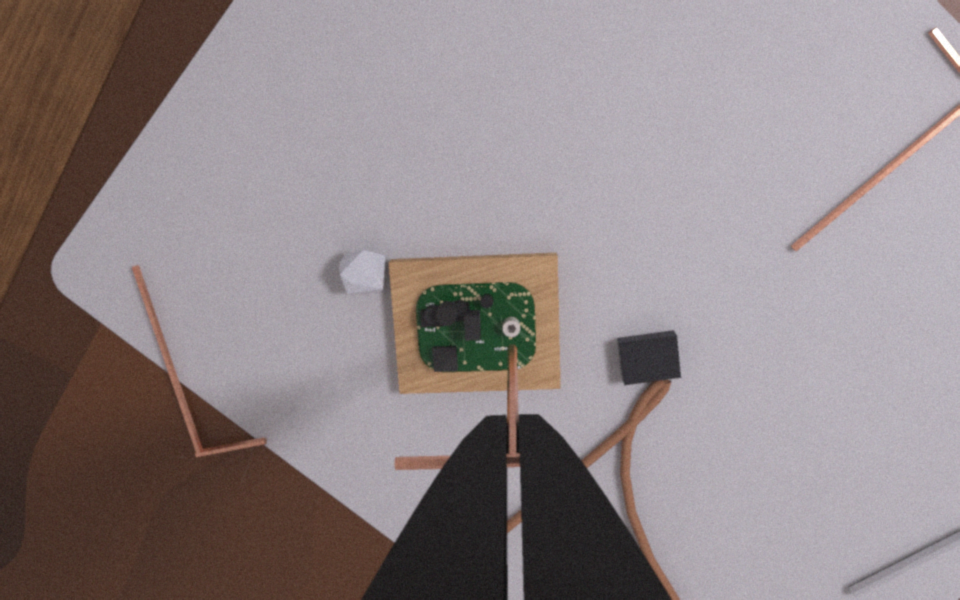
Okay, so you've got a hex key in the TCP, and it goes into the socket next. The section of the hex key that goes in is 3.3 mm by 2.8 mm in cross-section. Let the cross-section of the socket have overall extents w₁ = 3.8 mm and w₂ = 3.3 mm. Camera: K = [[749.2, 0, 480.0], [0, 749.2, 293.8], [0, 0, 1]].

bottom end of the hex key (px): [512, 348]
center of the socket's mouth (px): [511, 328]
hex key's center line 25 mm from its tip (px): [512, 373]
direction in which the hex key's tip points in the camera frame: [0.04, -0.26, 0.96]
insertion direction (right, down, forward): [0.04, -0.26, 0.96]
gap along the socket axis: 22 mm
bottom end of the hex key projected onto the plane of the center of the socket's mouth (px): [511, 329]
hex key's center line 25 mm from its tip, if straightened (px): [512, 373]
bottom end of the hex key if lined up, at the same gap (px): [511, 347]
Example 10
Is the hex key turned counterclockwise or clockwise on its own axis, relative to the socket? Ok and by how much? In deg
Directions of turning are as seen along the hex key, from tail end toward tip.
Can't tell exactly from this view: somewhere between 9° clockwise and 20° counterclockwise. A closer look or another angle would help.
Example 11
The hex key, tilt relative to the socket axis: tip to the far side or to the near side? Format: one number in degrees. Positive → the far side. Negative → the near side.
0
